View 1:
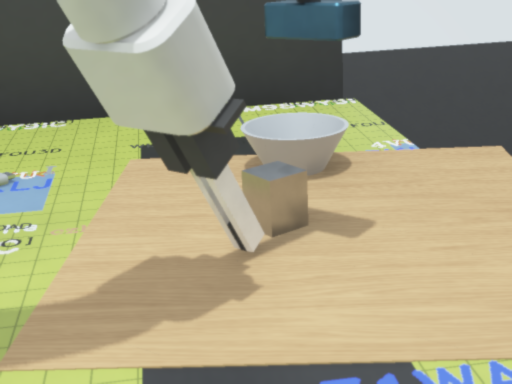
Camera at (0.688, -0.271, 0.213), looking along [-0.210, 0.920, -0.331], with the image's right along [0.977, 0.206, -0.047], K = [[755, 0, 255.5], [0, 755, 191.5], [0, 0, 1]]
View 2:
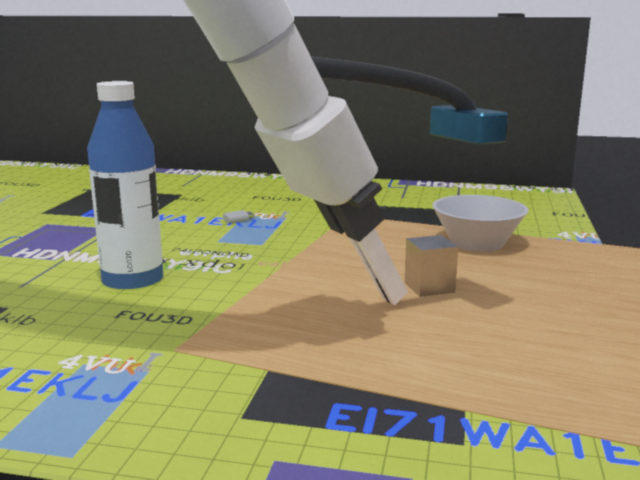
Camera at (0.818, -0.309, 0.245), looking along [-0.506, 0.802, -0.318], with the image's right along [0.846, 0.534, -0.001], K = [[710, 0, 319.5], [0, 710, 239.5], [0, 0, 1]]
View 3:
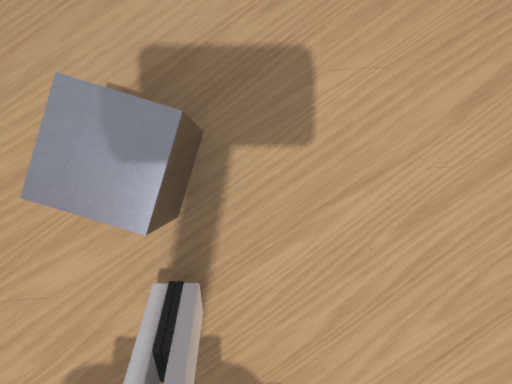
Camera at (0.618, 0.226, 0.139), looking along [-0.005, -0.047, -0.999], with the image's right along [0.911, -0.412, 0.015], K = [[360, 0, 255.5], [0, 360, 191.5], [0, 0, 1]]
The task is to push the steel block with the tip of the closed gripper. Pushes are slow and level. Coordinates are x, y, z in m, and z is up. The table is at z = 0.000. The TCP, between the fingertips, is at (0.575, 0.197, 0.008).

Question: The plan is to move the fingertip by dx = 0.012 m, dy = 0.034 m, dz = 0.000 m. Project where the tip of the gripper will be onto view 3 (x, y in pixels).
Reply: (168, 199)

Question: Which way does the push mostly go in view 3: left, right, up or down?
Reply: up

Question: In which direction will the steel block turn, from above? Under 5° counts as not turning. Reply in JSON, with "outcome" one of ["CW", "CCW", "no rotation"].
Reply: {"outcome": "CCW"}
